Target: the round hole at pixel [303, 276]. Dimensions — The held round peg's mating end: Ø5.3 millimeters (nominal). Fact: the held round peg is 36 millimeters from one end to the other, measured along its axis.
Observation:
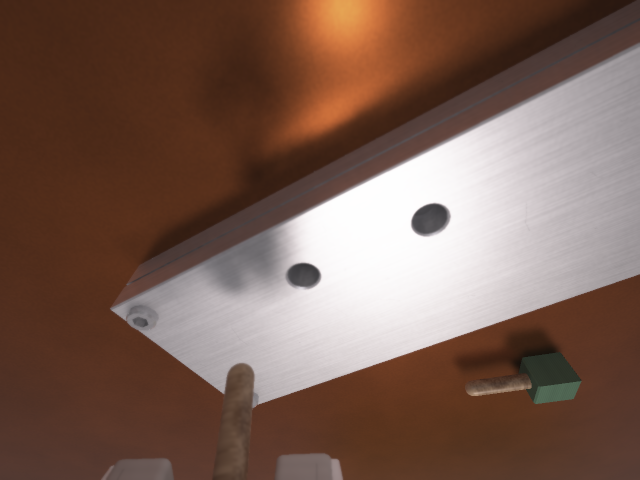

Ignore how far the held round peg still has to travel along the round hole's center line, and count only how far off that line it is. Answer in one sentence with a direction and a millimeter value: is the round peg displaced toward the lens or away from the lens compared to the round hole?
It is displaced 11.7 mm away from the lens.
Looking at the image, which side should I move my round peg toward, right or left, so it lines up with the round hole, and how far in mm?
Right, 10.7 mm
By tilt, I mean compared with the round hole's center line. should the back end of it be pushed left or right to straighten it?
left
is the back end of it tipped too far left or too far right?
right
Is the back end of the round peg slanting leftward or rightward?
It slants rightward.
